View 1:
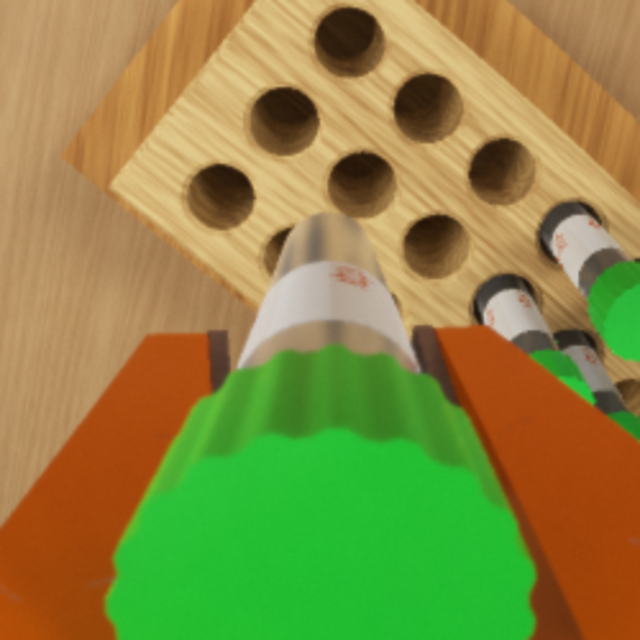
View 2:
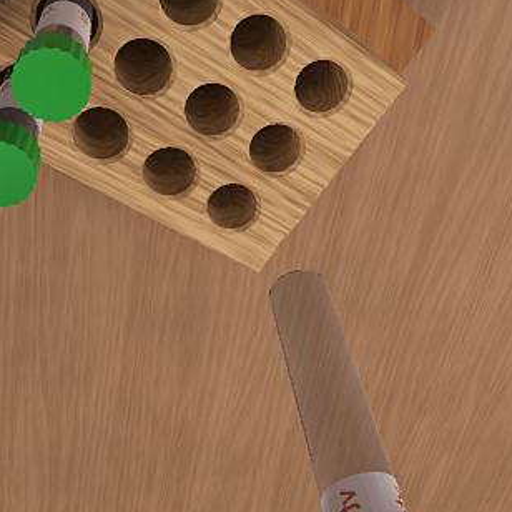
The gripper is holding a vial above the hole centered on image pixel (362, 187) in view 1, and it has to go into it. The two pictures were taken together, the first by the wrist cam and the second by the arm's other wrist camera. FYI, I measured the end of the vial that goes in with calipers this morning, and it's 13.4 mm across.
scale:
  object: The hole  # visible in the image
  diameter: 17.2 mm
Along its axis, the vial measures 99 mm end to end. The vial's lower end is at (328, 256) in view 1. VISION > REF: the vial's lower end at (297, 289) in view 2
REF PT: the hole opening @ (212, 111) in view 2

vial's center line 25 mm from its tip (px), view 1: (328, 286)
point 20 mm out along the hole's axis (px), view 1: (366, 210)
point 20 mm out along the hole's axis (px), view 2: (220, 136)
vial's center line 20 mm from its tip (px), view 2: (318, 360)
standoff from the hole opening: 82.5 mm
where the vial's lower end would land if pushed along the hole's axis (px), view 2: (242, 142)
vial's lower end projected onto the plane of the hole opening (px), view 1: (328, 140)
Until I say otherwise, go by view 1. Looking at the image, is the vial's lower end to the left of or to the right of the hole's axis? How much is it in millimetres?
8.8 mm left
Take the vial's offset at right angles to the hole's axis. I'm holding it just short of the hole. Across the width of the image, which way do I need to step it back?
To the right.
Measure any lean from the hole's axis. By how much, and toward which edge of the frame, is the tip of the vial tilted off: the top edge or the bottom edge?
11° toward the bottom edge
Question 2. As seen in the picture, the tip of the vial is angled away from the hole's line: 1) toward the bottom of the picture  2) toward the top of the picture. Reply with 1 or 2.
1
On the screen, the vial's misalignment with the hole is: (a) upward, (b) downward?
(a) upward
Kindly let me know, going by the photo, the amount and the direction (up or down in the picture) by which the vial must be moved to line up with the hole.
Down, 11.2 mm
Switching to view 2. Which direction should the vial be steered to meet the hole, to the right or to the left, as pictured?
It should be steered to the left.
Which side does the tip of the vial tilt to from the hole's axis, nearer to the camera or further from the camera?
nearer
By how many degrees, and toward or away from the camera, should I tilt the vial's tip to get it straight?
11 degrees, away from the camera.
